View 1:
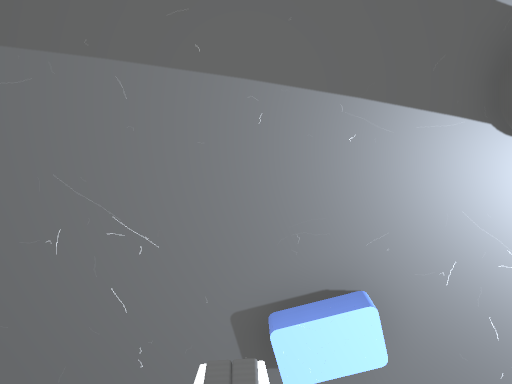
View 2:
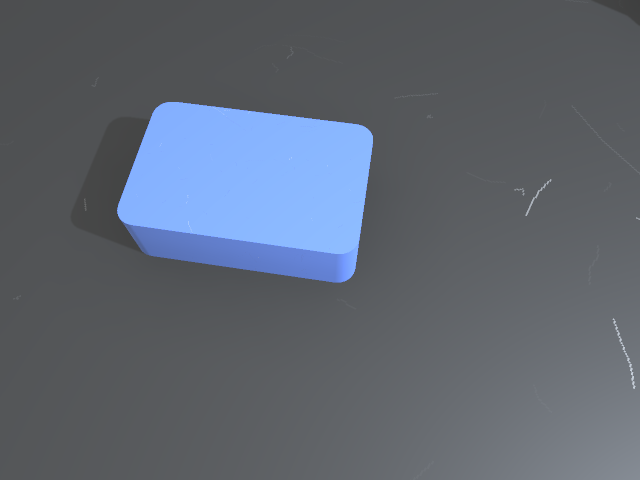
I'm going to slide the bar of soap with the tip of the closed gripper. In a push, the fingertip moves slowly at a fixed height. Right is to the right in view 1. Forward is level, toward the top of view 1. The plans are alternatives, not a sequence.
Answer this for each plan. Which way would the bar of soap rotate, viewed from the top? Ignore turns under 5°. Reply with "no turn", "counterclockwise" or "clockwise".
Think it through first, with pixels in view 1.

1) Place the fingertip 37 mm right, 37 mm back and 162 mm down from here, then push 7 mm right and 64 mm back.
Center of mass: [326, 339]
Path: [286, 273] to [293, 344]
Looking along the push, its line passes 28 mm right of the center of mass.
Pushing on the right turns it counterclockwise.
Answer: counterclockwise

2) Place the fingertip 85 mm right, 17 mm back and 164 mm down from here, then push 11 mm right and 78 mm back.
Center of mass: [326, 339]
Path: [347, 249] to [355, 335]
Looking along the push, its line passes 25 mm left of the center of mass.
Pushing on the left turns it clockwise.
Answer: clockwise

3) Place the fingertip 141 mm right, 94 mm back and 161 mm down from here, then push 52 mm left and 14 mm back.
Center of mass: [326, 339]
Path: [409, 335] to [346, 350]
Looking along the push, its line passes 15 mm left of the center of mass.
Pushing on the left turns it clockwise.
Answer: clockwise

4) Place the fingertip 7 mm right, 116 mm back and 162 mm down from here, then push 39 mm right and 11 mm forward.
Center of mass: [326, 339]
Path: [249, 359] to [295, 347]
Looking along the push, its line passes 1 mm right of the center of mass.
That leaves almost no lever to turn it.
Answer: no turn

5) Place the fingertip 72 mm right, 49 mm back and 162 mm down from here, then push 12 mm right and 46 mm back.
Center of mass: [326, 339]
Path: [329, 286] to [342, 336]
Looking along the push, its line passes 13 mm left of the center of mass.
Pushing on the left turns it clockwise.
Answer: clockwise

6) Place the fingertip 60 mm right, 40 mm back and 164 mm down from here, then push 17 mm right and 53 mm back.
Center of mass: [326, 339]
Path: [314, 275] to [332, 333]
Looking along the push, its line passes 6 mm left of the center of mass.
Pushing on the left turns it clockwise.
Answer: clockwise
